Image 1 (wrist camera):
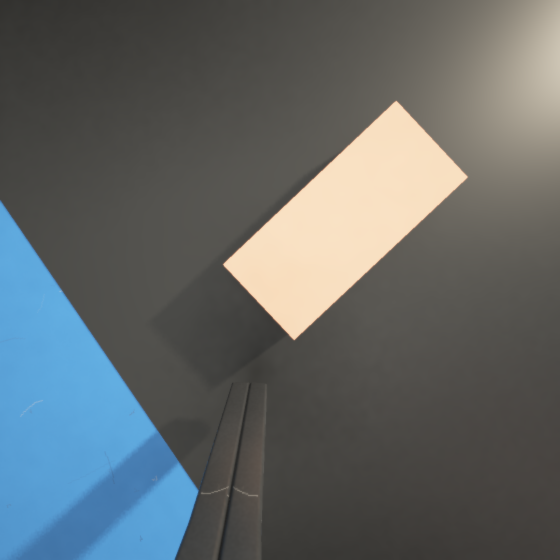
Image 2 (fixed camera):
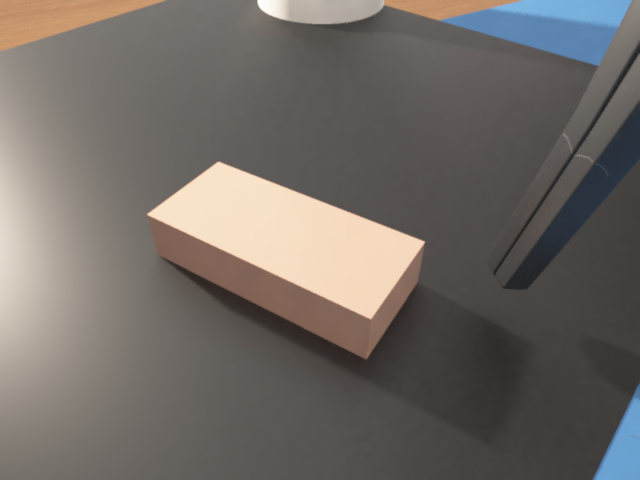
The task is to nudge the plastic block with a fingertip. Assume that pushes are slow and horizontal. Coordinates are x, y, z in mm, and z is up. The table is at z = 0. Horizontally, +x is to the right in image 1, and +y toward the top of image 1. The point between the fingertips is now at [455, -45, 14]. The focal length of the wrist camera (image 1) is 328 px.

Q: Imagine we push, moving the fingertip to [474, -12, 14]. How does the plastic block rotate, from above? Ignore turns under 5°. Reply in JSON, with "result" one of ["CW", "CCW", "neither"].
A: {"result": "neither"}

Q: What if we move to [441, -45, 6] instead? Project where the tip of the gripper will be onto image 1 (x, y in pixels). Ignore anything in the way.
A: [215, 381]
